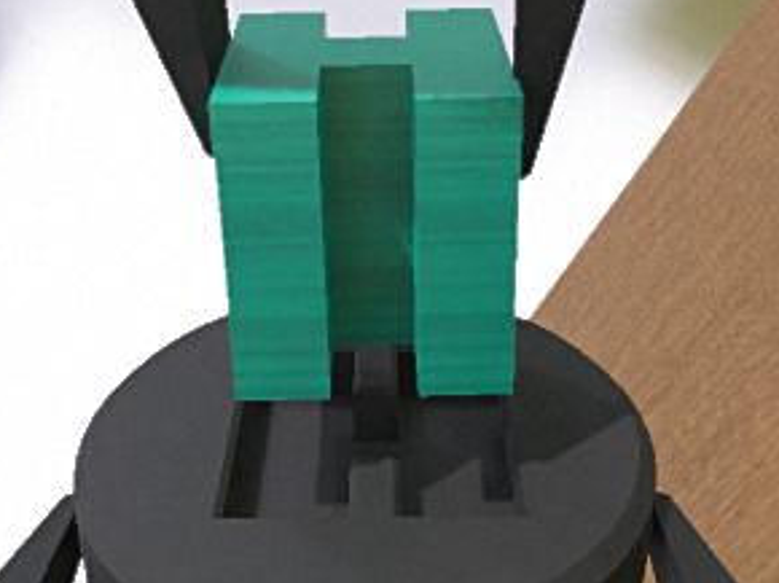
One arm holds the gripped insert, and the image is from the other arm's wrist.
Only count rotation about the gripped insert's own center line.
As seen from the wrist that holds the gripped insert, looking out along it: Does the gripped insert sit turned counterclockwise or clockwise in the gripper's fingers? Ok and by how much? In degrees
counterclockwise, 10°
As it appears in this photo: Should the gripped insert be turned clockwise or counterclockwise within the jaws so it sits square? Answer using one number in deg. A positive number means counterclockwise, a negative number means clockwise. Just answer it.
-10
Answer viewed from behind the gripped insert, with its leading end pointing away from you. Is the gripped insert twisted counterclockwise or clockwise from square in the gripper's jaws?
counterclockwise
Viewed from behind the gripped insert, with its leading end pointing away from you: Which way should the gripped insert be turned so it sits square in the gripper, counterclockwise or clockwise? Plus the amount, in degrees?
clockwise, 10°
